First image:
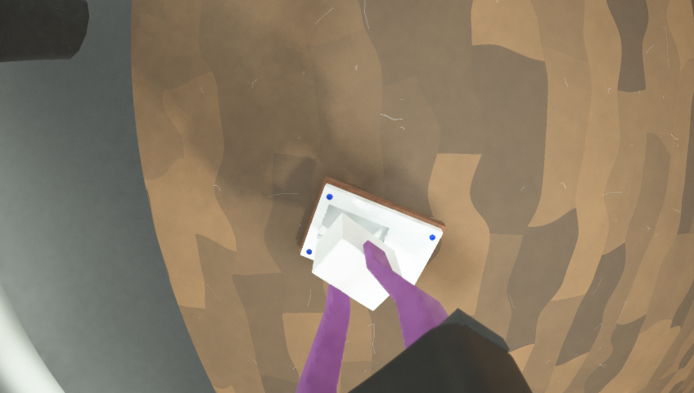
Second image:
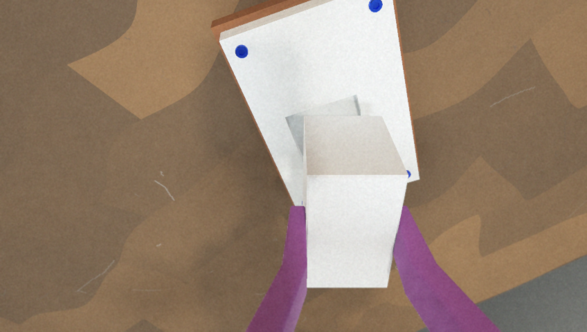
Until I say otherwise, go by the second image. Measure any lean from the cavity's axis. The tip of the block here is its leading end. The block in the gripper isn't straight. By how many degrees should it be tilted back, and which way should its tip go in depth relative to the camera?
8°, tip toward the camera
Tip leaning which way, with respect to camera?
Away from the camera.
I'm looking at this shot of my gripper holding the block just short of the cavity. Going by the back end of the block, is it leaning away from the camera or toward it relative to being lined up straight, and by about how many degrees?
Toward the camera, 8°
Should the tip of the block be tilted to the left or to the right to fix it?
The tip should be tilted to the left.
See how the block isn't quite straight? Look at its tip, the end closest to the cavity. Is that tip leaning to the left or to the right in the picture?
Right
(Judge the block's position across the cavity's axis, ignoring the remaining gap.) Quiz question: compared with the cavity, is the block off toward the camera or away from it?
Toward it
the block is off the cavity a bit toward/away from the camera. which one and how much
toward, 4.3 mm
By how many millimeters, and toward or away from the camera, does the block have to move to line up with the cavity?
4.3 mm away from the camera.
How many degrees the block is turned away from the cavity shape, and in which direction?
18° clockwise
